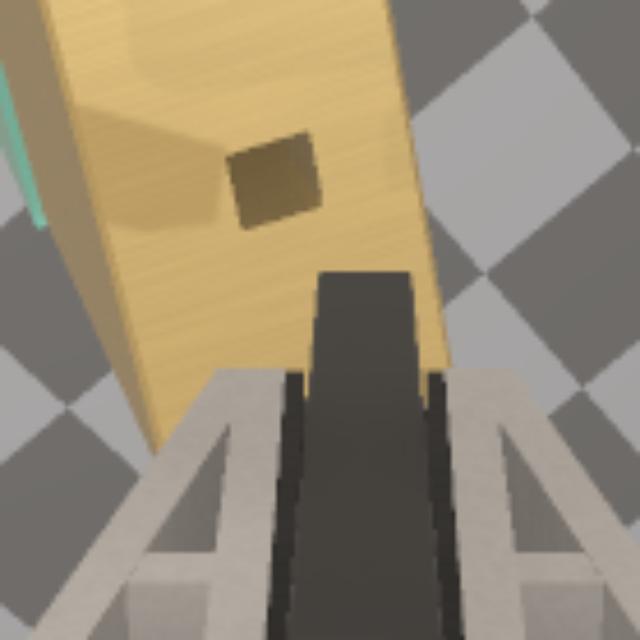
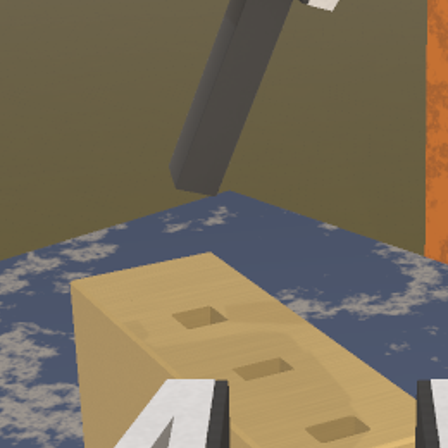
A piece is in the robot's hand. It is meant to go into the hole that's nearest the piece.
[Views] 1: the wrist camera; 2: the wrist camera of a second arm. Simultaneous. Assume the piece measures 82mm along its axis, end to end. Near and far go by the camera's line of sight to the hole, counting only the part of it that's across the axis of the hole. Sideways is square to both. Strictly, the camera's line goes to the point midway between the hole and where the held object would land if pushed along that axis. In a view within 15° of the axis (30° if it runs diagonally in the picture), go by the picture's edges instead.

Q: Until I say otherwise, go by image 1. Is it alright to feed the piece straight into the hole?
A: No. Swing the piece's rear end 8.1 deg to the right and 22.4 deg further from the camera, pivoting on its tip. Turn it 12.3 deg anticlockwise, as seen from its rear end. Then slide it straight in.
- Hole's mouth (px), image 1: (275, 181)
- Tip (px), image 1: (364, 316)
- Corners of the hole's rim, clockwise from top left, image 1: (224, 155), (309, 130), (324, 206), (241, 231)
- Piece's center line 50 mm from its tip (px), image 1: (364, 505)
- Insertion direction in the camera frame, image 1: [-0.32, -0.46, 0.83]
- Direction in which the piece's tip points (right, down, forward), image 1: [0.00, -0.24, 0.97]
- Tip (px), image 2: (192, 181)
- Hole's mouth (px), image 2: (199, 317)
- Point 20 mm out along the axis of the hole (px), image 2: (194, 222)
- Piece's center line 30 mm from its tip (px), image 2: (244, 44)
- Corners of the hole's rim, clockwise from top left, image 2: (169, 314), (210, 305), (229, 320), (188, 329)
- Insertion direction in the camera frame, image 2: [0.02, 0.92, 0.40]
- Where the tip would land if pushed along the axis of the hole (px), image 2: (199, 317)
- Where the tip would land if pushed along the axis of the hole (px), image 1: (275, 181)

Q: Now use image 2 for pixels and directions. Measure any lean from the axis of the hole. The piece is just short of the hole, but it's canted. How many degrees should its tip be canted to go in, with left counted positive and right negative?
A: -21.0°

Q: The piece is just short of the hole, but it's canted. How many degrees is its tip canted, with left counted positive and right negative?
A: +21.0°

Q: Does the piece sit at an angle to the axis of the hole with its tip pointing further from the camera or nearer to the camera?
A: Further

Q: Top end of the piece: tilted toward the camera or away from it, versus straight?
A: Toward
